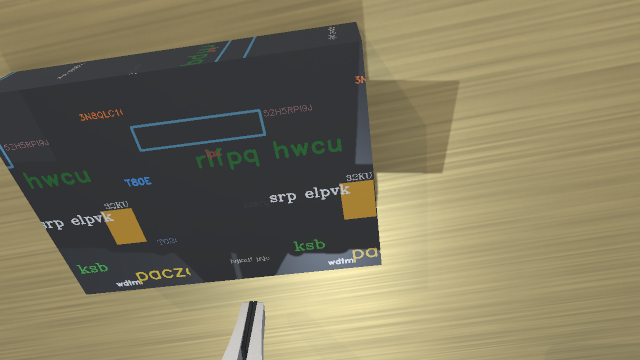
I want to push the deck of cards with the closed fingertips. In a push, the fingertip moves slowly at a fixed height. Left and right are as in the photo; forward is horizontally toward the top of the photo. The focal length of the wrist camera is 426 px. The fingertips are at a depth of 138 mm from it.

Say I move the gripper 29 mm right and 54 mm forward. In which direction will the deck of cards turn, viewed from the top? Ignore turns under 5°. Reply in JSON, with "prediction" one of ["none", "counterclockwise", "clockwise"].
{"prediction": "counterclockwise"}

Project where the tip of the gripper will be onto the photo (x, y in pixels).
[351, 163]

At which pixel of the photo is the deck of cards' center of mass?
[206, 173]

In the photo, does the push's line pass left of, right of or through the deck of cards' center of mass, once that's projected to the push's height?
Right of it
